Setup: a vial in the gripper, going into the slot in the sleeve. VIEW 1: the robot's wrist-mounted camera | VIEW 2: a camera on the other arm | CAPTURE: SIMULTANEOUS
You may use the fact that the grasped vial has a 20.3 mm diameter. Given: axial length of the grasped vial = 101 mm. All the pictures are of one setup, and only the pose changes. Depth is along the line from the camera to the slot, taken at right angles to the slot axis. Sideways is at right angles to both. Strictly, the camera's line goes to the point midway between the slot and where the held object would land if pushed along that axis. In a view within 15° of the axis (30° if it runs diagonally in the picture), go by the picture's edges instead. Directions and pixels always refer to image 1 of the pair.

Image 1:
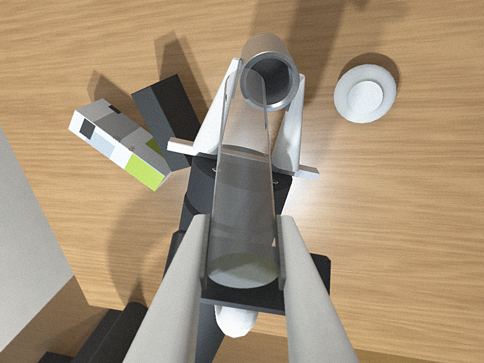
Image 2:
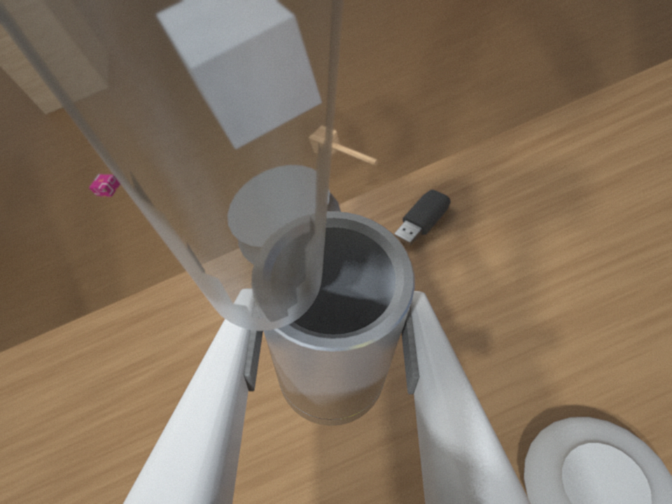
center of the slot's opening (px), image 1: [269, 83]

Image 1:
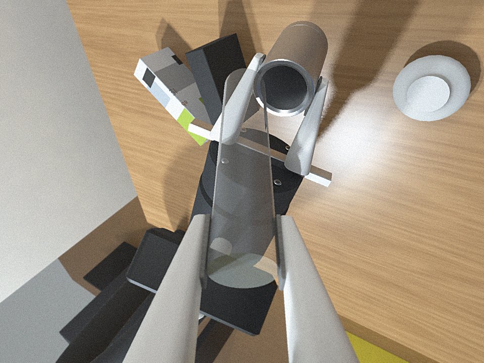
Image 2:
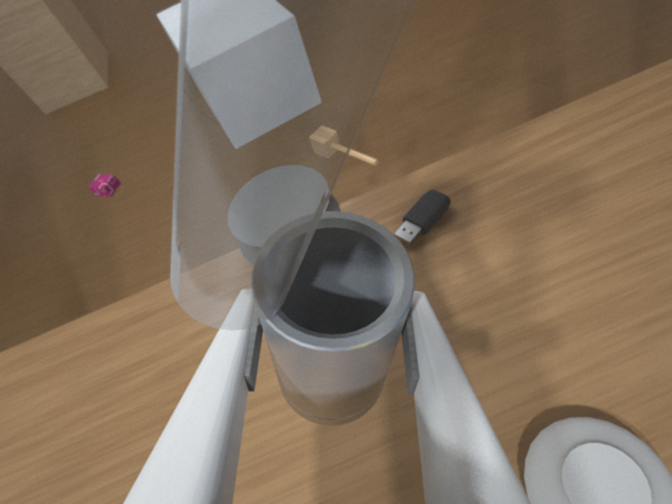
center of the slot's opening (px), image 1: [282, 90]
